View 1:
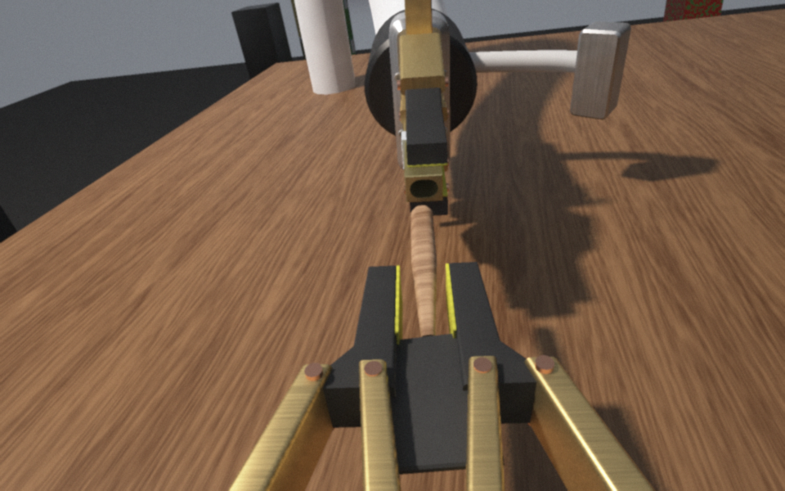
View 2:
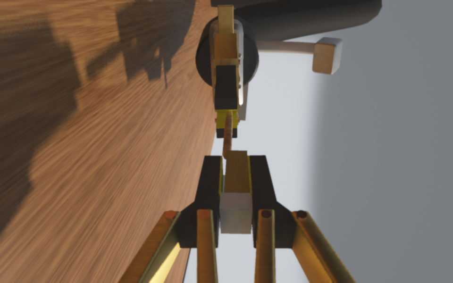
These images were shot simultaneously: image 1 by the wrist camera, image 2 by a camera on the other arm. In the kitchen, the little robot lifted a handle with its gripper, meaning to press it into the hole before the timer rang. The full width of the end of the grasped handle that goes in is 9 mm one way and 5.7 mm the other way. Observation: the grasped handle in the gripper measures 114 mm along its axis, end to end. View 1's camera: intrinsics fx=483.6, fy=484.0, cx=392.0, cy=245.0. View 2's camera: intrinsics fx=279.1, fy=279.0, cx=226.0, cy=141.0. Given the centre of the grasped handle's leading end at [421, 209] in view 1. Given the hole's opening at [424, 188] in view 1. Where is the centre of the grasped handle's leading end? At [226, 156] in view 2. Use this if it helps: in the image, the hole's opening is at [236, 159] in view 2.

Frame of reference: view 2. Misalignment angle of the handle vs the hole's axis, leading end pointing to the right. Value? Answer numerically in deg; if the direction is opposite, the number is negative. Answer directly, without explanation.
0
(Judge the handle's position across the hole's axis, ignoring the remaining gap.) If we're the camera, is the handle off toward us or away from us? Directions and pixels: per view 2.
away from us
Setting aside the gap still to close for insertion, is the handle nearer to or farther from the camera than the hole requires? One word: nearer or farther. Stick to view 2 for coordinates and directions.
farther
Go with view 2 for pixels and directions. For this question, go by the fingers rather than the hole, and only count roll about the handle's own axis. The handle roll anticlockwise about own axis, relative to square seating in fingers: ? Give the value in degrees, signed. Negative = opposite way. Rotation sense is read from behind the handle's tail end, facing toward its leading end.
6
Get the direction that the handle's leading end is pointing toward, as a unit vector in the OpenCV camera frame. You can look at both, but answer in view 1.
[0.02, -0.56, 0.83]
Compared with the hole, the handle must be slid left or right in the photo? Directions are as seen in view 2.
Right
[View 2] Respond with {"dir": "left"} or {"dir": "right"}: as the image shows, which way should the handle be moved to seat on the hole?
{"dir": "right"}
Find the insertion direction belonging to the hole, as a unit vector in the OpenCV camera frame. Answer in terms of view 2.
[-0.04, 0.58, -0.81]
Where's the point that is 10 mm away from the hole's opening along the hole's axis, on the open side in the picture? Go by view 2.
[237, 150]
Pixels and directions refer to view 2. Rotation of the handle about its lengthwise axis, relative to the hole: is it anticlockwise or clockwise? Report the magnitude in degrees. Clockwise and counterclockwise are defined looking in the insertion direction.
anticlockwise, 6°
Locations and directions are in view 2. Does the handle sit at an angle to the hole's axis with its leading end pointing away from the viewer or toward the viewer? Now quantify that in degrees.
0°
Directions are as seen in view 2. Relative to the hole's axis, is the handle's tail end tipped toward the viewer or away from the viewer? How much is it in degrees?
0°
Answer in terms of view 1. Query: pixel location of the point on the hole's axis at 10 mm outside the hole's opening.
[424, 200]
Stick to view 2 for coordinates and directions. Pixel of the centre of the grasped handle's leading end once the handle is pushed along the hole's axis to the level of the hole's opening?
[226, 161]
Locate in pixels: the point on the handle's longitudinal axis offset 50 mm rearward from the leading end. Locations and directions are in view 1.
[425, 285]
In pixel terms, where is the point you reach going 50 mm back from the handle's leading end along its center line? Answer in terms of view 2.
[229, 116]
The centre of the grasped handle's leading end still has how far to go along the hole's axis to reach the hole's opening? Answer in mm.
5.2 mm
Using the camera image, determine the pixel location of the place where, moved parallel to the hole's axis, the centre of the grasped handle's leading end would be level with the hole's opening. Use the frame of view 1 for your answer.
[421, 203]
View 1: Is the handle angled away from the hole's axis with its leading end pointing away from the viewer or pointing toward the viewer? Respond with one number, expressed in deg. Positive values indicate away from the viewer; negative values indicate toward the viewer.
0
